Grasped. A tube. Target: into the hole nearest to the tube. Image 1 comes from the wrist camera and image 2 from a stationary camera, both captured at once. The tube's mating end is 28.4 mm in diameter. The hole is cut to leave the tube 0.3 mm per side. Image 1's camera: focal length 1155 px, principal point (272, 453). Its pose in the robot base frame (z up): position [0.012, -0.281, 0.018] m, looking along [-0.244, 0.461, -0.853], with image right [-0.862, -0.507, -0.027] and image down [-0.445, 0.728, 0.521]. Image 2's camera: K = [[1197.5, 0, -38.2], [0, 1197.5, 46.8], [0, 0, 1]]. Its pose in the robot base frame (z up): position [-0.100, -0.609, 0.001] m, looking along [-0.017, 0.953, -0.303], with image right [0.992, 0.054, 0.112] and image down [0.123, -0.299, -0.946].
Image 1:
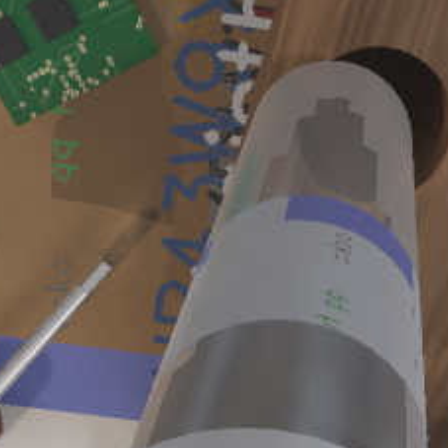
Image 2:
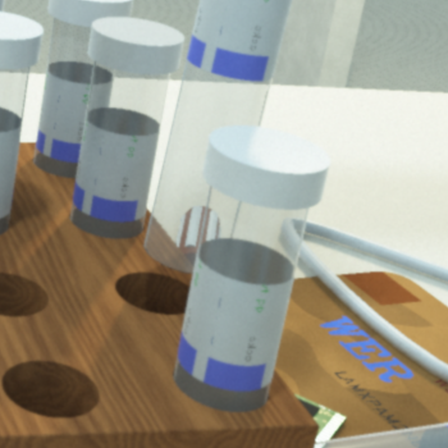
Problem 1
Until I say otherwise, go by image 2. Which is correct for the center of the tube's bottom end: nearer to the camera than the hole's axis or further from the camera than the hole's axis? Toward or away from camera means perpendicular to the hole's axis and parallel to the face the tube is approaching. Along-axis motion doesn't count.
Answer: further

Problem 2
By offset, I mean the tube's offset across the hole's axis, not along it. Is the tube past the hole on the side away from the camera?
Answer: Yes

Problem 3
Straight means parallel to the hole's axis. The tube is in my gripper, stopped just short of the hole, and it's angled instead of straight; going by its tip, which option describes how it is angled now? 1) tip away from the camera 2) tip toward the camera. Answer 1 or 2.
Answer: 2

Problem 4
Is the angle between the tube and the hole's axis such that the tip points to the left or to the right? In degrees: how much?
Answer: left, 3°

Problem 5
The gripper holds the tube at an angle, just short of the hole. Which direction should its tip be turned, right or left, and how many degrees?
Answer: Right, 3 degrees
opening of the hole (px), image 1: (374, 127)
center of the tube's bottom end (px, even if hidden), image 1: (330, 142)
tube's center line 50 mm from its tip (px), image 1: (314, 246)
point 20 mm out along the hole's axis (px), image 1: (380, 159)
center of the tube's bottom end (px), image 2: (184, 257)
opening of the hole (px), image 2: (156, 292)
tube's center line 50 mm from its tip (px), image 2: (216, 122)
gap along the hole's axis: 0.0131 m
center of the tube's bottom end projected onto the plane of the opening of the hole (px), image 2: (177, 290)
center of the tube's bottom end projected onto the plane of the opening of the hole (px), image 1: (329, 121)

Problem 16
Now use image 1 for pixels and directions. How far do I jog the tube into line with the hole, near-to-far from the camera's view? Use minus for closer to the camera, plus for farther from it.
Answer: +2.2 mm

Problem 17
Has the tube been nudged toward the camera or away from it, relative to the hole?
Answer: Toward it
